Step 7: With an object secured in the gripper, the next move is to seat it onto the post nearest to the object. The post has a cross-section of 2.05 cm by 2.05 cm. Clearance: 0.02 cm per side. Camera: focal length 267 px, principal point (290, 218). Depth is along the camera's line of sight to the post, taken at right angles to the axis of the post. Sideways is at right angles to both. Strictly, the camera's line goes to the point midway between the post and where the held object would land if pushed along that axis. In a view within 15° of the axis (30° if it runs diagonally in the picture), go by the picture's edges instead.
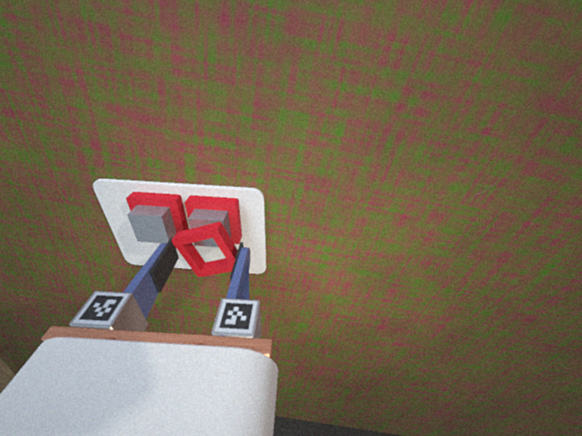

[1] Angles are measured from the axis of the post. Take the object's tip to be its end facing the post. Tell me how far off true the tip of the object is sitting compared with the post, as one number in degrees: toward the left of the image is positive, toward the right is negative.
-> -3°
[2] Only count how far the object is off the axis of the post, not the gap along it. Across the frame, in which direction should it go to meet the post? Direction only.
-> left
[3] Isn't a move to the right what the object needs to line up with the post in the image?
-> No
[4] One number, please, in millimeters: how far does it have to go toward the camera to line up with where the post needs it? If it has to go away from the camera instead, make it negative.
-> +7 mm
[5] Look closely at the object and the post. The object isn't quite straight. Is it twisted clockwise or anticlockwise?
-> anticlockwise
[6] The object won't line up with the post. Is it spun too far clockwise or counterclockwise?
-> It's spun 22° too far counterclockwise.
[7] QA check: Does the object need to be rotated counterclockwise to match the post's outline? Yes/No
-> No
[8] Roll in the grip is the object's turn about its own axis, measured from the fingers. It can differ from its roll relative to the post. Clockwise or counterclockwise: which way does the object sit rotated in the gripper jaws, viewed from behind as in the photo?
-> Counterclockwise
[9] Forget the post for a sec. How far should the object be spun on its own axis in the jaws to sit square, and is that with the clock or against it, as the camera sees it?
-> 22 degrees with the clock
